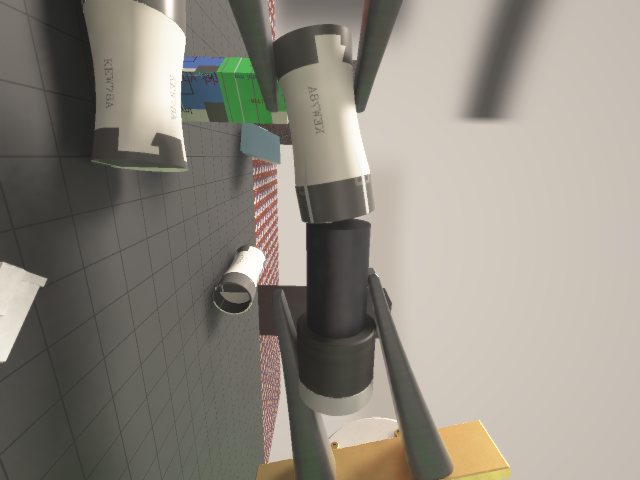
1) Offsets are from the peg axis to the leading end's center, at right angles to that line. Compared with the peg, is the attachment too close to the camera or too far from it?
Too far
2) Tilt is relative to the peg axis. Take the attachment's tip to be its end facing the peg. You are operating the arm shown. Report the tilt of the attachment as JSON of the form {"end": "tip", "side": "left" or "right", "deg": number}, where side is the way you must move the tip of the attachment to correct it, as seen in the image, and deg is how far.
{"end": "tip", "side": "left", "deg": 10}
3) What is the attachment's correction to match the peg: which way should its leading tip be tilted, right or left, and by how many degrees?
Left, 10 degrees
